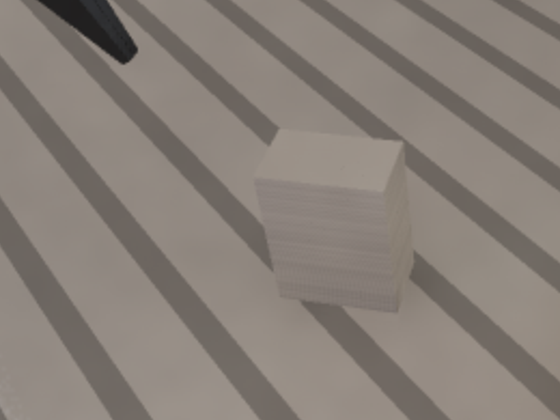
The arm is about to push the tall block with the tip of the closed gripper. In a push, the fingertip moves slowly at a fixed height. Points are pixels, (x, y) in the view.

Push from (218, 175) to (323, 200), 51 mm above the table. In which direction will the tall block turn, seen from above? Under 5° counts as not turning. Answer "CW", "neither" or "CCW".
neither
